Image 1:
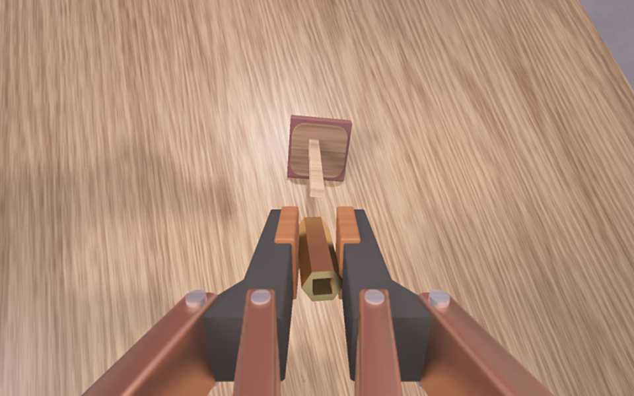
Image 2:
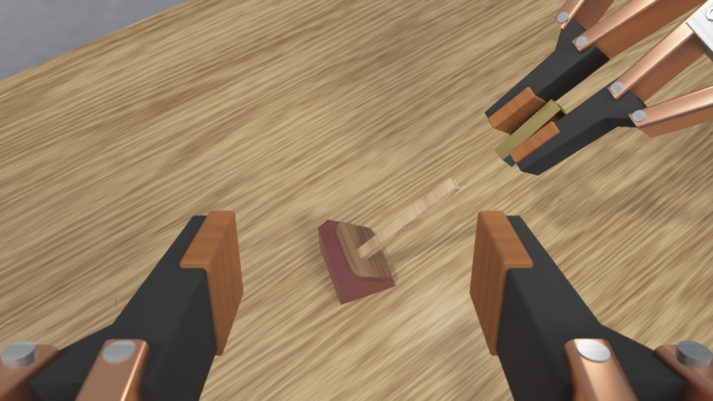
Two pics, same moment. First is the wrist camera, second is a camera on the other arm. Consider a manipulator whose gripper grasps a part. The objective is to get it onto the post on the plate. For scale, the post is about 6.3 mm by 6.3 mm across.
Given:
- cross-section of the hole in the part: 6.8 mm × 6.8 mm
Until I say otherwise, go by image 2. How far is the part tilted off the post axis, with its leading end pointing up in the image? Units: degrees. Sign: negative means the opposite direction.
-4.6
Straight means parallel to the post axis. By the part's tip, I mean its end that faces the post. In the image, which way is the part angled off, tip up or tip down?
Tip down
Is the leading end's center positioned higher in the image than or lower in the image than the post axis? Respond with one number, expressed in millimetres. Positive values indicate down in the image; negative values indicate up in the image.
4
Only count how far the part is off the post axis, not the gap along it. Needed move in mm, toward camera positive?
2 mm
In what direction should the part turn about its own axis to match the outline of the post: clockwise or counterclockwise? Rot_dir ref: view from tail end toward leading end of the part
clockwise
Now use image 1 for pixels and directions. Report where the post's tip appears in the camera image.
[317, 191]
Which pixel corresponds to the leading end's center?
[312, 229]
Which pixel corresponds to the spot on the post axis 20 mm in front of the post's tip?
[318, 212]
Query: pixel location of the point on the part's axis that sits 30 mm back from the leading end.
[320, 276]
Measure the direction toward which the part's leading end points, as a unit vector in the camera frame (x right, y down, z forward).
[-0.11, -0.44, 0.89]
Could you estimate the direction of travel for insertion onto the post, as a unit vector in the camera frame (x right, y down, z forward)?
[-0.03, -0.47, 0.88]
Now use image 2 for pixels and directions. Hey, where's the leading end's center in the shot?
[503, 157]
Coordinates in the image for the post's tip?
[454, 183]
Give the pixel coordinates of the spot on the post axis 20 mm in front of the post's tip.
[485, 160]
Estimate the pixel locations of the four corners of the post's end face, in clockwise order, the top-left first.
[449, 177], [455, 180], [460, 189], [454, 187]
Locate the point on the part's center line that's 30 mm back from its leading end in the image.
[551, 114]
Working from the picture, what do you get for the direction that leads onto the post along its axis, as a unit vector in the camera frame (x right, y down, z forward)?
[-0.68, 0.57, 0.46]
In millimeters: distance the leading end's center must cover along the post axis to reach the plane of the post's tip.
28 mm
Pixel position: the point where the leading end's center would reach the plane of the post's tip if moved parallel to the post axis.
[460, 189]
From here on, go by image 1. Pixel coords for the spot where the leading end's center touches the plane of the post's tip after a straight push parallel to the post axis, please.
[311, 198]
